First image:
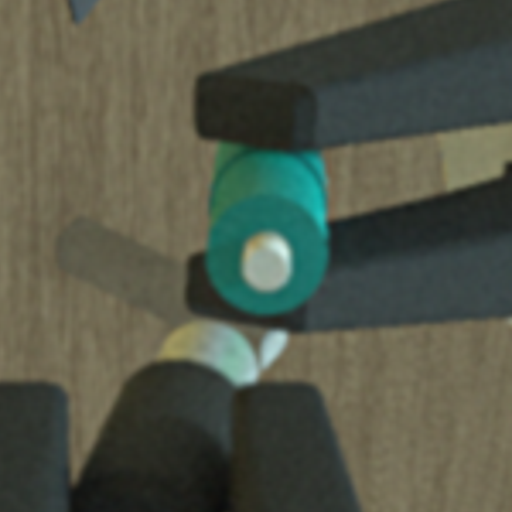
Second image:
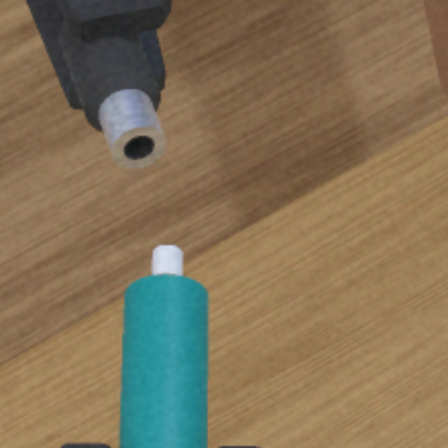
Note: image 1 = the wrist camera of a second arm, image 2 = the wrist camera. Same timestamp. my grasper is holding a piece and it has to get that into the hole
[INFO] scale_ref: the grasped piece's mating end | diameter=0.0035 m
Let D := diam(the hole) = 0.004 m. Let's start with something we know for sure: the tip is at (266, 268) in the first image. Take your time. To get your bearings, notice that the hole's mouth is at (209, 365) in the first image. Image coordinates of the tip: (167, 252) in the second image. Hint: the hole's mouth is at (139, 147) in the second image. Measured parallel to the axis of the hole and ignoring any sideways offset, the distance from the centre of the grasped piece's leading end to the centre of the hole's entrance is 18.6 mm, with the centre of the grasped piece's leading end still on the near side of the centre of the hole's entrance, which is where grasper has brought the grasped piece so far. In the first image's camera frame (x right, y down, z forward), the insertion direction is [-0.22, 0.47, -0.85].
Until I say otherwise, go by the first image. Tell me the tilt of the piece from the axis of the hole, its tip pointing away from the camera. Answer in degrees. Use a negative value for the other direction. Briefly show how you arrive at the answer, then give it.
Tip at (266, 268)
50 mm back along its center line: (268, 171)
If it were straight, that would be at (363, 34)
The difference has a component of 150.6 px away from the camera
At about 9.46 px/mm, that's 150.6 / 9.46 = 15.9 mm
Its tail end leans asin(15.9 / 50) = 19° that way, so its tip points toward the camera
Answer: -19
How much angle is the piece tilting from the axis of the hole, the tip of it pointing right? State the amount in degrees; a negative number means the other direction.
4
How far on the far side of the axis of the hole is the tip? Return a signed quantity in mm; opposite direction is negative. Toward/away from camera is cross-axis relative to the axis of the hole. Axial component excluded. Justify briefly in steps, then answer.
The first image: tip at (266, 268), hole at (209, 365)
The second image: tip at (167, 252), hole at (139, 147)
Let g be the gap along the axis, d the offset away from the first image's camera, and s the offset to the right in the first image
s ≈ 1.1 mm
In the first image it looks 8.7 mm out along the axis: 0.52 g - 0.85 d + 0.01 s = 8.7
In the second image it looks 12.6 mm out along the axis: 0.71 g + 0.07 d - 0.7 s = 12.6
Solving: g = 18.7 mm, d = 1.2 mm
Answer: 1.2
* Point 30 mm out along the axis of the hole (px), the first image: (284, 190)
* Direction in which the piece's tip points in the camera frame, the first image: [-0.05, 0.22, -0.97]
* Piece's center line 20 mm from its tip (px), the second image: (164, 403)
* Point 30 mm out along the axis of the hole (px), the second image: (205, 325)
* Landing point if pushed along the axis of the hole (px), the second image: (127, 145)
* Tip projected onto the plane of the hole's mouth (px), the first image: (218, 383)
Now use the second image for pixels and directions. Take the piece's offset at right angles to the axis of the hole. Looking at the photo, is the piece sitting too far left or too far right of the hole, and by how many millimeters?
Too far left, 1.2 mm
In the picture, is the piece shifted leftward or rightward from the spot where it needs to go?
It's shifted leftward.
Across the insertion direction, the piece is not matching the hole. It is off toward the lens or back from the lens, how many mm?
Toward the lens, 1.0 mm.
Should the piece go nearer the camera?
No
